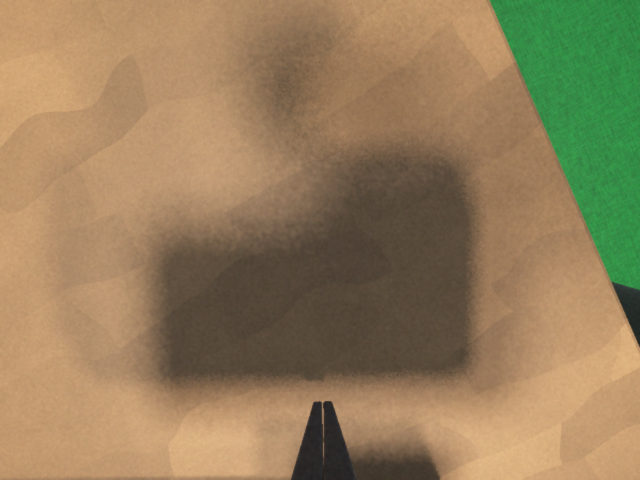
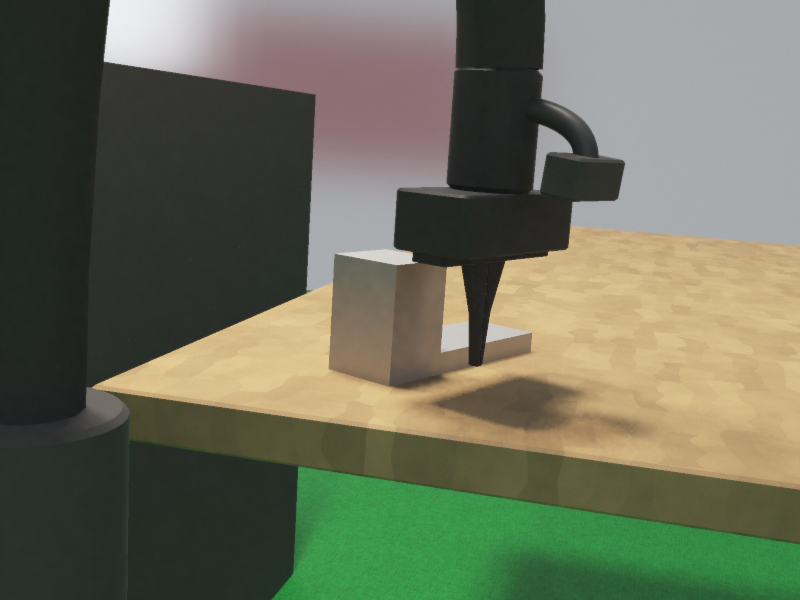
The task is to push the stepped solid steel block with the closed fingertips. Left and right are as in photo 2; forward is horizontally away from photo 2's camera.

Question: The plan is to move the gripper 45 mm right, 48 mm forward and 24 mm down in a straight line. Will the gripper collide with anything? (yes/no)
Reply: yes
